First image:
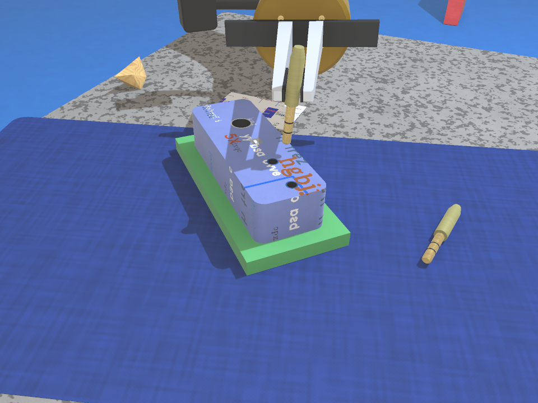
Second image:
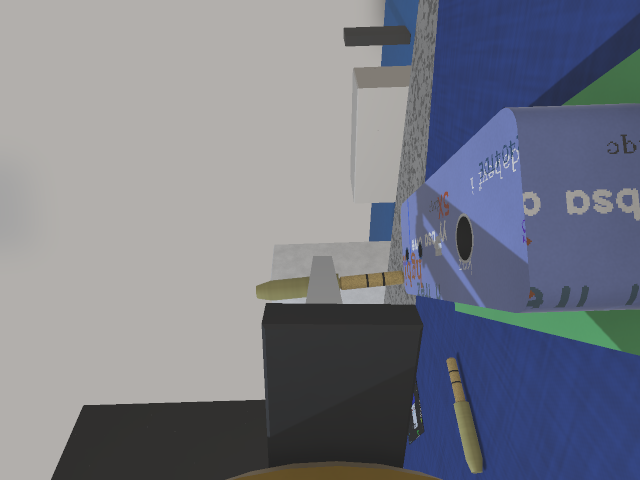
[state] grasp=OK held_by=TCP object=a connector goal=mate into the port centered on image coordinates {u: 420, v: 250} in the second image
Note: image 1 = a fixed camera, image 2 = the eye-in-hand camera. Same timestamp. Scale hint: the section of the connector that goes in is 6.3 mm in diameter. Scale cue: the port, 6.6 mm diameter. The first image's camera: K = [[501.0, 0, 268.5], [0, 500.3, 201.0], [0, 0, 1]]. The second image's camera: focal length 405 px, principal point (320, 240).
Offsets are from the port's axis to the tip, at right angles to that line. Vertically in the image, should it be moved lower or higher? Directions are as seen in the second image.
Higher

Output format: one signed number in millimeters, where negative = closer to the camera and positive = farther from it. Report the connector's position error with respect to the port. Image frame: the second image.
-5.5

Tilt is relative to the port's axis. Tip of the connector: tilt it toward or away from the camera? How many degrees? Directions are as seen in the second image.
Away, 2°

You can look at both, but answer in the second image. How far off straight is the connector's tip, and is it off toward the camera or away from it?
2°, toward the camera

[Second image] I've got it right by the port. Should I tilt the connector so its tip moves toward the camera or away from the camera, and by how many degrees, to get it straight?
Tip away from the camera, 2°

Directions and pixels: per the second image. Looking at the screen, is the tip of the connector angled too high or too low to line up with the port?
Too high

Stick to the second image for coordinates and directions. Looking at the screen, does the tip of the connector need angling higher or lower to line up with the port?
Lower

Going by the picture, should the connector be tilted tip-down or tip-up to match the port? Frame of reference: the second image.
tip-down
